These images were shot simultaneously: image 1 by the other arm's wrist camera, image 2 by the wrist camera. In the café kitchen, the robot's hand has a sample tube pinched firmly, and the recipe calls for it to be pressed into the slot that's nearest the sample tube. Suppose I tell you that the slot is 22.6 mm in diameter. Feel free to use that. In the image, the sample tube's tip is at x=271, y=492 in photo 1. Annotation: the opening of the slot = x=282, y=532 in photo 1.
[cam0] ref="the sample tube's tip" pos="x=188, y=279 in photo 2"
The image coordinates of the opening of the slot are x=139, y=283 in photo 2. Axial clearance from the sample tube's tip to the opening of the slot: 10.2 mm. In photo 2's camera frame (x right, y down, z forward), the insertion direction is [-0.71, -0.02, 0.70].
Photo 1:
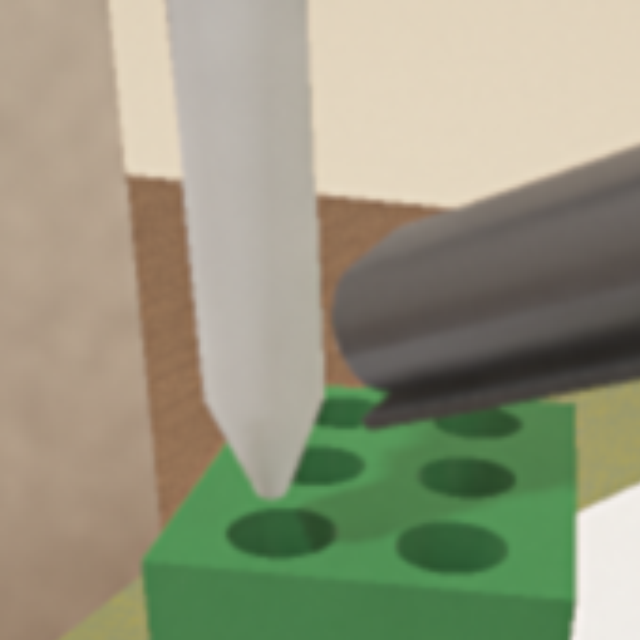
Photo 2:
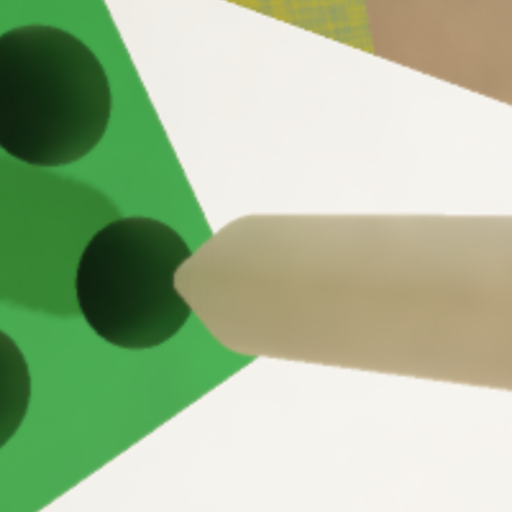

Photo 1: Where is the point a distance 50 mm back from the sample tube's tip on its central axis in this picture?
x=252, y=224

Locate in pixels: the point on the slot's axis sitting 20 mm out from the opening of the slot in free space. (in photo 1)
x=279, y=438

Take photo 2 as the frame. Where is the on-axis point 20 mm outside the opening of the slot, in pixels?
x=202, y=285

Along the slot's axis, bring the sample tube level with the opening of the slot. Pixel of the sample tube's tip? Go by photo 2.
x=156, y=278

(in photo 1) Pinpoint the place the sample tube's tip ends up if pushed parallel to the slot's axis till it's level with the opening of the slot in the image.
x=273, y=539

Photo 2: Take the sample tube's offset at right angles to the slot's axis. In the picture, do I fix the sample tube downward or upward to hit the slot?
Fix it downward in the picture.

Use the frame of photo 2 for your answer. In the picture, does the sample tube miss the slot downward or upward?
It misses upward in the picture.

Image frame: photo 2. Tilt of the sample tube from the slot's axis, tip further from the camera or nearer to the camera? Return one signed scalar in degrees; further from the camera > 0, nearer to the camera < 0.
-1

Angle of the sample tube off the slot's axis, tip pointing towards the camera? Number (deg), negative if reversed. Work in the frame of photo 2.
1

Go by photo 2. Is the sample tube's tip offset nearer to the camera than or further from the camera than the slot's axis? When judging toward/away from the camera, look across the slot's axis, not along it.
further

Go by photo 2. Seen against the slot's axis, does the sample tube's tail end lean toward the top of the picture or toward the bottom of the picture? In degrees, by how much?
down, 1°

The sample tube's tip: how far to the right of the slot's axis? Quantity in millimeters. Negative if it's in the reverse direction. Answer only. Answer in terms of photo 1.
-1.8

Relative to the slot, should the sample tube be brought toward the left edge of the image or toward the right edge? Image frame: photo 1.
It should be brought toward the right edge.
